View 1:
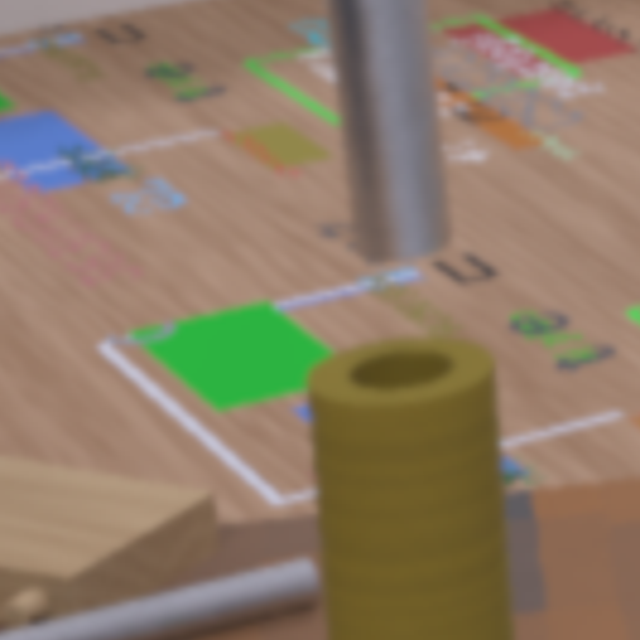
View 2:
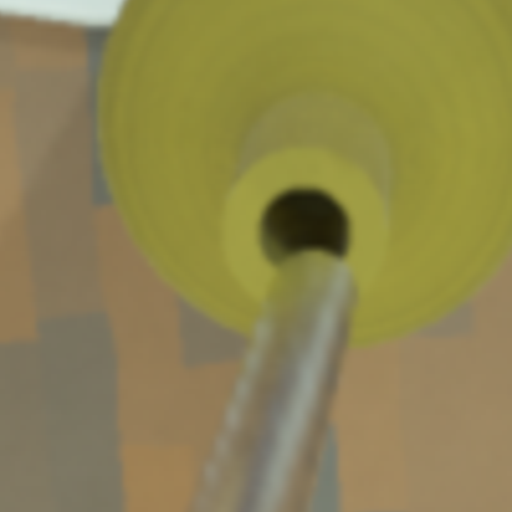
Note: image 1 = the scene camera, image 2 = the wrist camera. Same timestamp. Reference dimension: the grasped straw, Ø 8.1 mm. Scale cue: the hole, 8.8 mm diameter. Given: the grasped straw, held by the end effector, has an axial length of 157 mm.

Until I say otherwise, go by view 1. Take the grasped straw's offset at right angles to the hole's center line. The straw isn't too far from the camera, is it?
No, it isn't.

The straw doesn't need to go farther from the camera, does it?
Yes, it does.

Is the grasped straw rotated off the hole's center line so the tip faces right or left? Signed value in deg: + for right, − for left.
2

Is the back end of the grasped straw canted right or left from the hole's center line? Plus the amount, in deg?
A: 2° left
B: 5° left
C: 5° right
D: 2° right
A

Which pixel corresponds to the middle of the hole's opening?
[401, 369]

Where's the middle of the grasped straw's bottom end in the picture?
[404, 244]

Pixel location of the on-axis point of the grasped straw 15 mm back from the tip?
[383, 70]

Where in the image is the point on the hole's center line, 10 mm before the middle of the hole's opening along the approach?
[392, 255]

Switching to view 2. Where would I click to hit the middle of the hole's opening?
[304, 233]

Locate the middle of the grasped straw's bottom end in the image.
[313, 295]

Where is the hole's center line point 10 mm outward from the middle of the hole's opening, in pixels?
[300, 256]

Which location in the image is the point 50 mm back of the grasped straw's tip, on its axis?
[263, 463]

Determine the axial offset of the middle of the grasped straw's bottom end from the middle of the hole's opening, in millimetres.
12 mm

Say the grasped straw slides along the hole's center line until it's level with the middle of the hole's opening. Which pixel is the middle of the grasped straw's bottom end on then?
[317, 266]

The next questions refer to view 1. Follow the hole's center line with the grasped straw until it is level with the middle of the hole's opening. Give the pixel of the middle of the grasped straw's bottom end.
[414, 381]

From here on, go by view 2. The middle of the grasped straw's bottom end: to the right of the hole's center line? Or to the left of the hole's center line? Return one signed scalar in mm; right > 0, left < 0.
1

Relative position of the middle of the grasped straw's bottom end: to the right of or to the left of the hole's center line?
Right
